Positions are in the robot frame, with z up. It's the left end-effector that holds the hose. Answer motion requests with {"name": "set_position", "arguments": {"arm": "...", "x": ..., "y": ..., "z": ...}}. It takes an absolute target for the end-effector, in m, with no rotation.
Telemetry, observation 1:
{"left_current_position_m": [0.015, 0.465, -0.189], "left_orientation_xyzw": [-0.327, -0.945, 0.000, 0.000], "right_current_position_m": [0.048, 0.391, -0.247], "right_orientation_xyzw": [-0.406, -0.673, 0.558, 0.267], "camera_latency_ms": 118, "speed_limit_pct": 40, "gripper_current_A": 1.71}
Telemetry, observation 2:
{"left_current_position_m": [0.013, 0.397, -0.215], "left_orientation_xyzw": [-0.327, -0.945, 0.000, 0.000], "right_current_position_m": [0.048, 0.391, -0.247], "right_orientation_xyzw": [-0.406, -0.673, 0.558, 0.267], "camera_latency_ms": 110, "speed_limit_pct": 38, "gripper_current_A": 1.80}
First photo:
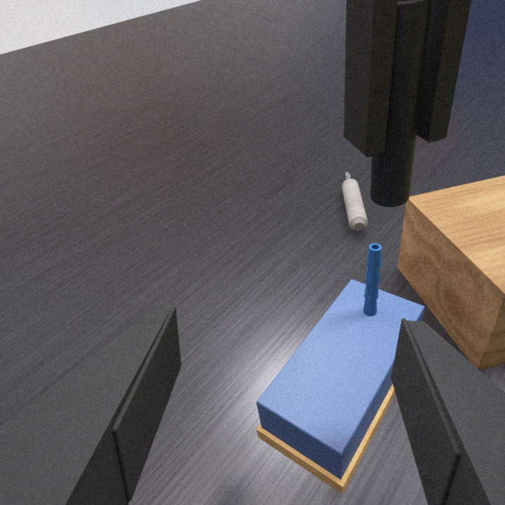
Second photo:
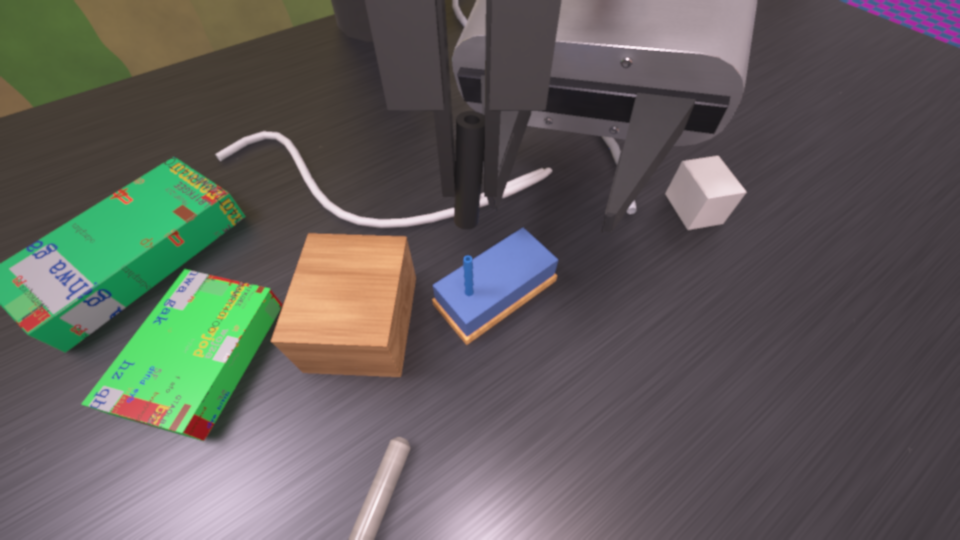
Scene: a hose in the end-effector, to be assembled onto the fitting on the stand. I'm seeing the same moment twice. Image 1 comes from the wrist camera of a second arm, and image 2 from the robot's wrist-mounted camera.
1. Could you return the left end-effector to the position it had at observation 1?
{"name": "set_position", "arguments": {"arm": "left", "x": 0.015, "y": 0.465, "z": -0.189}}
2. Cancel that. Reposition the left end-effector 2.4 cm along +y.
{"name": "set_position", "arguments": {"arm": "left", "x": 0.013, "y": 0.421, "z": -0.215}}
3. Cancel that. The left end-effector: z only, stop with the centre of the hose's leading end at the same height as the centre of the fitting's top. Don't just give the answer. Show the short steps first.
Now at [0.013, 0.397, -0.215]
Move by [0.000, 0.000, -0.018]
x: 0.013 + 0.000 = 0.013
y: 0.397 + 0.000 = 0.397
z: -0.215 - 0.018 = -0.233
Answer: {"name": "set_position", "arguments": {"arm": "left", "x": 0.013, "y": 0.397, "z": -0.233}}
